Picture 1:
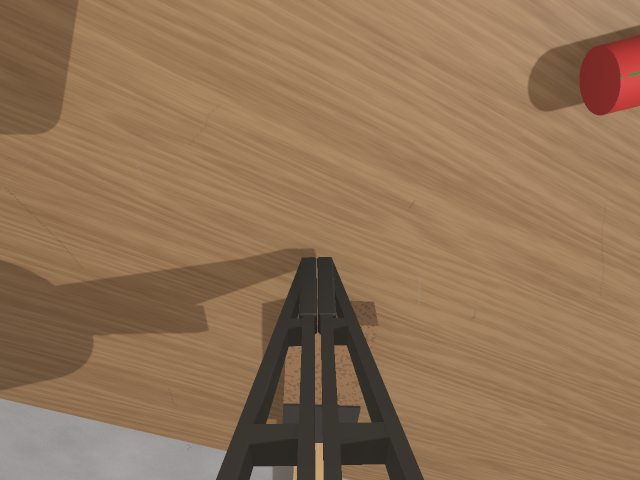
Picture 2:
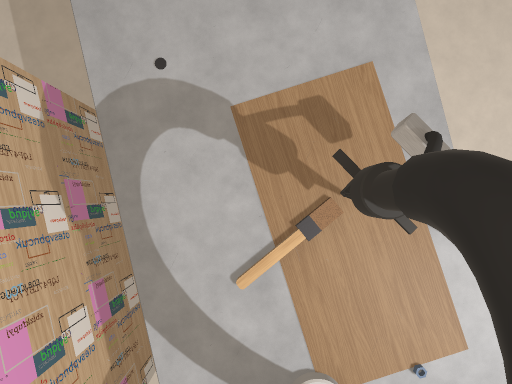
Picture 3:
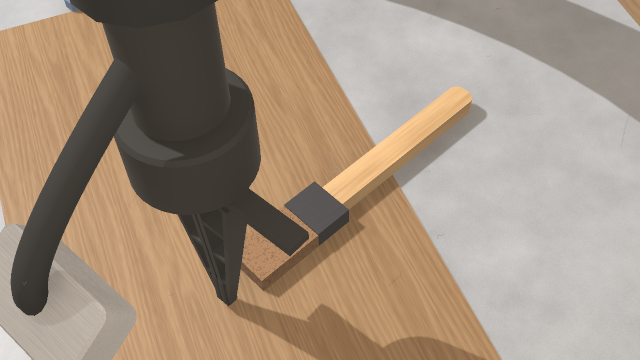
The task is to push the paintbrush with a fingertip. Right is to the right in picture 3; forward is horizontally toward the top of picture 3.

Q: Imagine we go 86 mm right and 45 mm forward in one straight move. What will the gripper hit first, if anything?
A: The paintbrush
